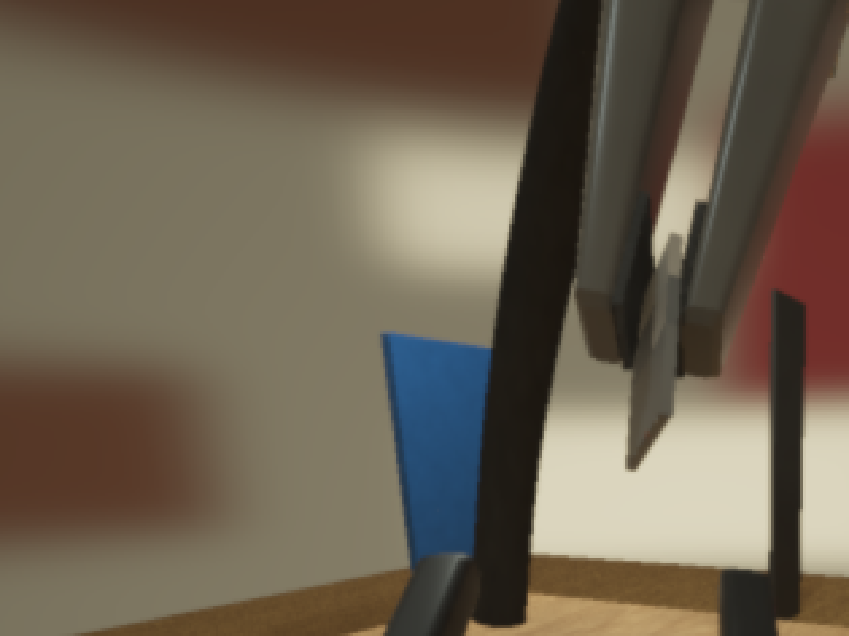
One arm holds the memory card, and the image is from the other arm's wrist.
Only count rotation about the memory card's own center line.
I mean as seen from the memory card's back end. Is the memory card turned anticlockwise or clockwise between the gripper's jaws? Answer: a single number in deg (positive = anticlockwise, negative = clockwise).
+19
